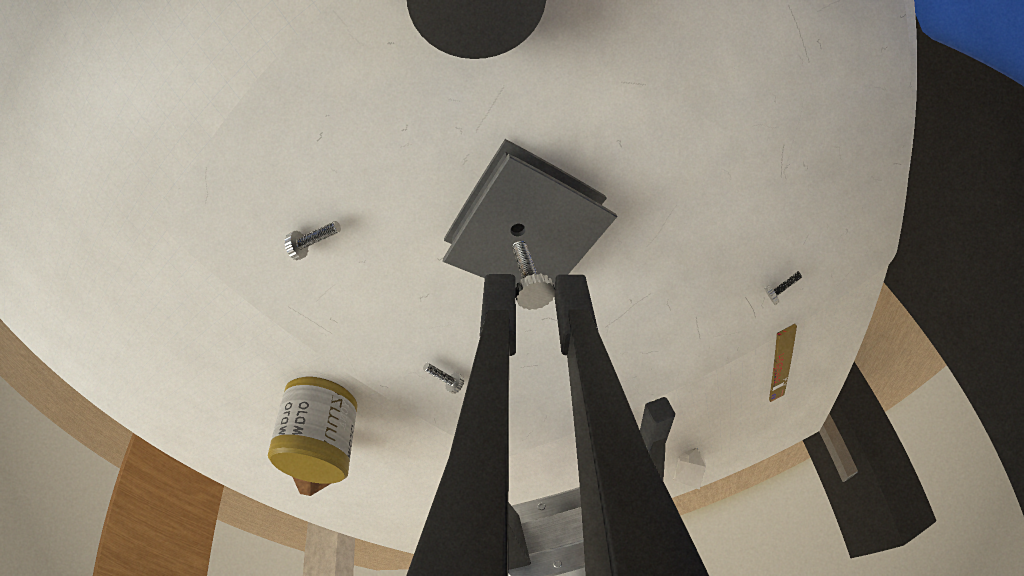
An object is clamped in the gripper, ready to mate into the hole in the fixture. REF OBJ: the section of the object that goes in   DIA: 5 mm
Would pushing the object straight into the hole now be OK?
Not yet. Tilt the object's rear end 5.4° left and 4.9° towards the camera, pivoting on its tip. Move the object 0.6 mm right. Then guide it straight in.
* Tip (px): [519, 246]
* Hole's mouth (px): [518, 230]
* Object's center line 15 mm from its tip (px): [529, 276]
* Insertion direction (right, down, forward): [-0.10, -0.66, 0.74]
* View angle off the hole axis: 34.0°
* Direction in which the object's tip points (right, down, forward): [-0.20, -0.70, 0.68]
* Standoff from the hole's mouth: 9.8 mm
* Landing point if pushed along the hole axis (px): [516, 230]
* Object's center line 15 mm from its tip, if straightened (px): [524, 274]
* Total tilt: 7.2°
